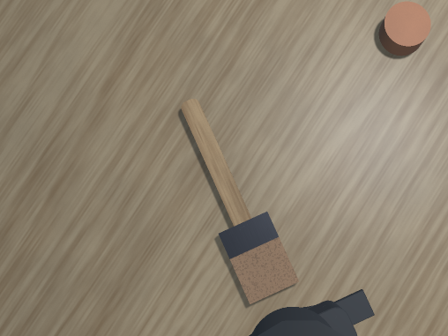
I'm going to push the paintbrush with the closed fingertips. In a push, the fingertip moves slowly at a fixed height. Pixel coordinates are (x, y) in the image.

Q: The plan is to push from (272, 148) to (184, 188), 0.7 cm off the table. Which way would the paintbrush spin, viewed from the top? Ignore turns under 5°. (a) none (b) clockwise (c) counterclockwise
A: c
